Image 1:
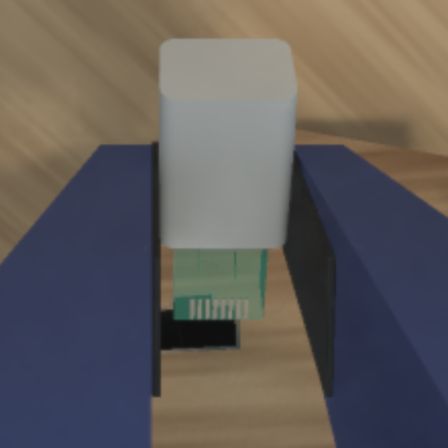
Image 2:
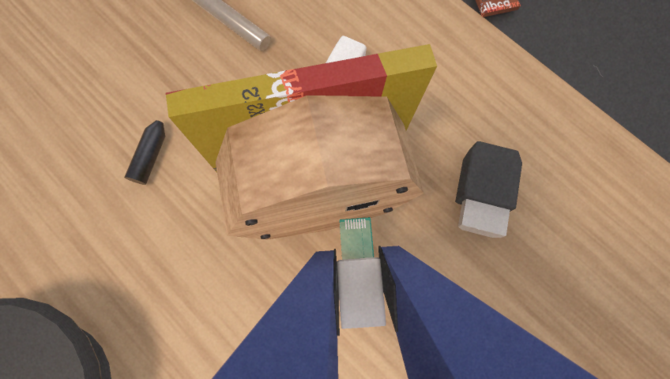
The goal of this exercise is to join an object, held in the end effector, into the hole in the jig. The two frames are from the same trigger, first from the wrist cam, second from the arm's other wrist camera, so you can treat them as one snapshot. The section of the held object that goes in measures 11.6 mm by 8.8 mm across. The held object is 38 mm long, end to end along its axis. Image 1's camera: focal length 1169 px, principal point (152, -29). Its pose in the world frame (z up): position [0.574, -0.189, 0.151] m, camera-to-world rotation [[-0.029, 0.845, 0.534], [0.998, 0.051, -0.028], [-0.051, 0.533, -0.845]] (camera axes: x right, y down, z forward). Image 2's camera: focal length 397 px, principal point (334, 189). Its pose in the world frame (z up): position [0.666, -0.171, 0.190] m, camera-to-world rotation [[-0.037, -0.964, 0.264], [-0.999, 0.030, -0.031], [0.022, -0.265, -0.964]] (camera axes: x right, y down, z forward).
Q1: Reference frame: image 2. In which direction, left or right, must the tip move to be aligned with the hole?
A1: right
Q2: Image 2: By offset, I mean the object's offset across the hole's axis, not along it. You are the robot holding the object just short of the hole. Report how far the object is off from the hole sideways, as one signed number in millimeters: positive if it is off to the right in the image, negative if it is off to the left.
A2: -4 mm
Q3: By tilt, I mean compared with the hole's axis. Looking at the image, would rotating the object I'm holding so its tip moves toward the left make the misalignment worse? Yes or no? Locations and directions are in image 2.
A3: No
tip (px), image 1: (217, 301)
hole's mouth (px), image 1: (191, 328)
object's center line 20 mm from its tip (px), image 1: (222, 187)
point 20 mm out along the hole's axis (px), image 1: (170, 220)
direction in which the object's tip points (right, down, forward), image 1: [0.00, 0.85, 0.52]
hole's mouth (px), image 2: (362, 205)
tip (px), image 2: (354, 219)
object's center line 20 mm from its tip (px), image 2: (359, 273)
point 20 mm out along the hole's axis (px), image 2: (375, 257)
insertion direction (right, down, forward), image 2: [-0.22, -0.94, 0.25]
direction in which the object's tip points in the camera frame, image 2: [-0.07, -0.97, 0.25]
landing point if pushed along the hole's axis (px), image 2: (351, 207)
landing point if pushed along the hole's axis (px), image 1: (221, 325)
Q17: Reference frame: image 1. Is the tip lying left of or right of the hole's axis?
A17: right
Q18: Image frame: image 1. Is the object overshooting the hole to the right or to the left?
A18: right
